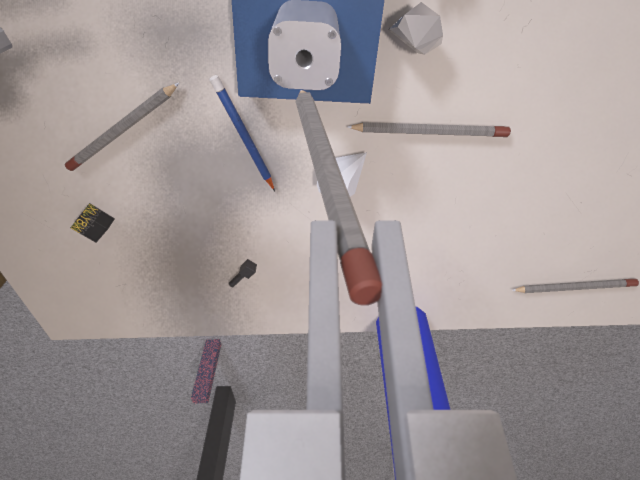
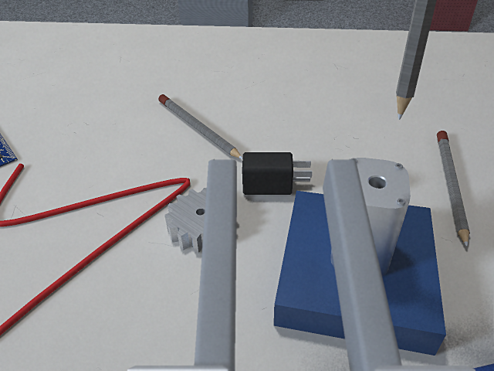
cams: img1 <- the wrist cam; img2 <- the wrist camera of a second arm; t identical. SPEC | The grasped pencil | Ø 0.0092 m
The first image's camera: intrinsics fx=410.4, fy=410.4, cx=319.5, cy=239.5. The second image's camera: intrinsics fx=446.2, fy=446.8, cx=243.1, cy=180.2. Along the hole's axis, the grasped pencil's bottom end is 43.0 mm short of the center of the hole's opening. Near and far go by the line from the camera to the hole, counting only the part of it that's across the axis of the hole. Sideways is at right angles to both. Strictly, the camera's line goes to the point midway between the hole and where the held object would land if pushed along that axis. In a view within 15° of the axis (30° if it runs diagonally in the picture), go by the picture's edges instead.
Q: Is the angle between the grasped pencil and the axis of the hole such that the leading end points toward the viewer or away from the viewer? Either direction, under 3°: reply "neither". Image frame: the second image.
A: toward
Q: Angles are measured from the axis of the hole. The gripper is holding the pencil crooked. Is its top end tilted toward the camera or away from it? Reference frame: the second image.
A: away
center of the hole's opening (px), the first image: [304, 59]
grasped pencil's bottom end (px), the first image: [301, 90]
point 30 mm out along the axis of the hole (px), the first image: [302, 75]
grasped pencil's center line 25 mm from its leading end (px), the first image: [308, 110]
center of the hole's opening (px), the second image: [377, 181]
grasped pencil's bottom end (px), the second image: [399, 119]
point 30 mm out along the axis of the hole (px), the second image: [387, 139]
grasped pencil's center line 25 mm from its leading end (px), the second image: [409, 71]
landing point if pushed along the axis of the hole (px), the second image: [383, 182]
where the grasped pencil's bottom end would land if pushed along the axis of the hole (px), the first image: [304, 64]
